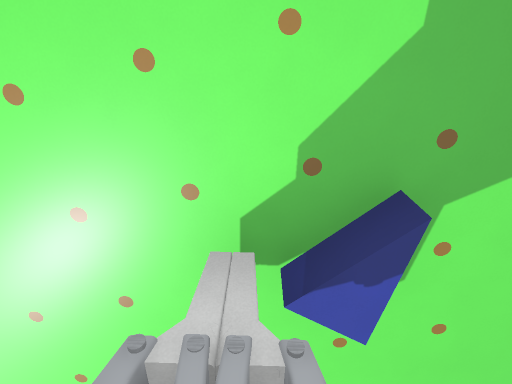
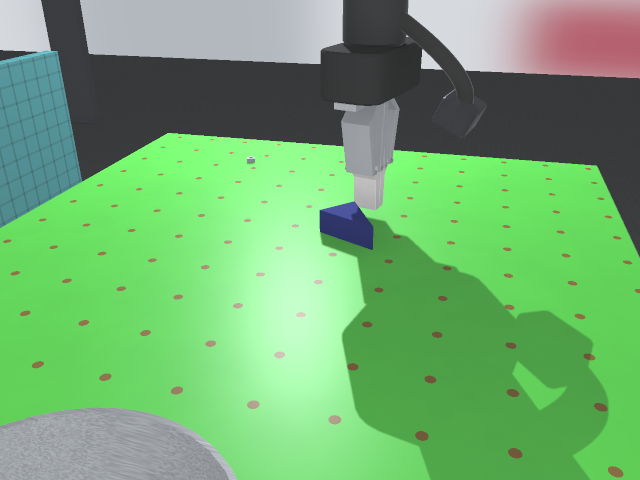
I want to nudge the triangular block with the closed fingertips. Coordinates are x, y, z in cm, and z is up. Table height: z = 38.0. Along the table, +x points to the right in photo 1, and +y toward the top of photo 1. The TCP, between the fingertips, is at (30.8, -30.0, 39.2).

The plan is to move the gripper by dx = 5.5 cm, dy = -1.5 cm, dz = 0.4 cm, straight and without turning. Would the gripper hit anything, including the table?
Yes.

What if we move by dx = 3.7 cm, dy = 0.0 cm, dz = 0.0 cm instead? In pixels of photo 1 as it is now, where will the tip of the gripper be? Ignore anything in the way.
(322, 277)

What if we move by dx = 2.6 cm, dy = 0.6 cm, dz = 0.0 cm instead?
(297, 265)
